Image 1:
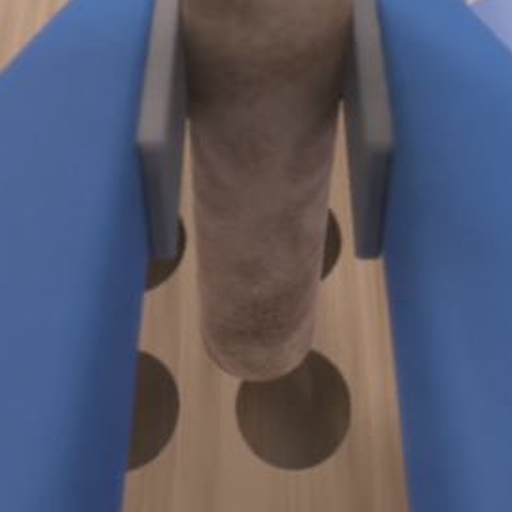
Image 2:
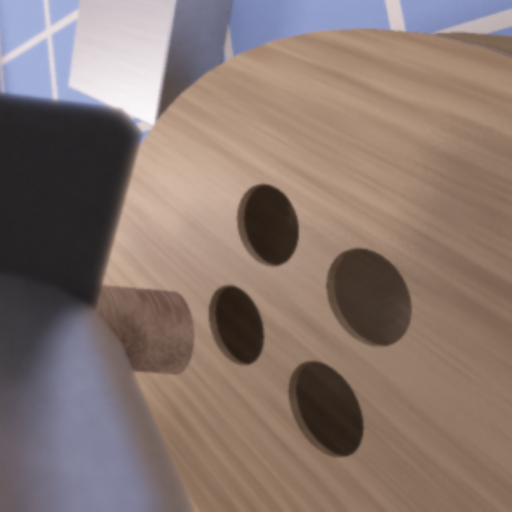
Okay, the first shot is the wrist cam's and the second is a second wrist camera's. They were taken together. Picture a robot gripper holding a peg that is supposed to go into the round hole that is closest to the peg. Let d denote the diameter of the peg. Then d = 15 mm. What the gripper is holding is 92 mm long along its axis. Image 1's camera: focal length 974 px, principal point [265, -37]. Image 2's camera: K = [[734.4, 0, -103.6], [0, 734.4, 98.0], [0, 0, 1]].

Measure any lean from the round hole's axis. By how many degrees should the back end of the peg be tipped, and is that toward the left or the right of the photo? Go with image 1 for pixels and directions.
3°, toward the left.
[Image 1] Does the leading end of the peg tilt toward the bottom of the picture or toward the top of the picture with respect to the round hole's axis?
down
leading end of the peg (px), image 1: [256, 323]
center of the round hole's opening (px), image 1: [293, 405]
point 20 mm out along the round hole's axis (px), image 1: [292, 374]
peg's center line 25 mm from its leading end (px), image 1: [260, 216]
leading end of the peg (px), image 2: [172, 332]
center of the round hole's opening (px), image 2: [366, 296]
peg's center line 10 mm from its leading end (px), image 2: [122, 327]
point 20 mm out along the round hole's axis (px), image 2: [286, 303]
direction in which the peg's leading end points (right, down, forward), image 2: [0.99, 0.12, 0.12]
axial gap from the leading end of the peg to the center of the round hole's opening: 4.42 cm
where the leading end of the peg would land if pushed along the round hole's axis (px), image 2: [357, 314]
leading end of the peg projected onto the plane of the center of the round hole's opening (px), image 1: [265, 403]
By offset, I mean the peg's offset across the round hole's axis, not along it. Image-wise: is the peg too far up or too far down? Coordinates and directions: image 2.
Too far down
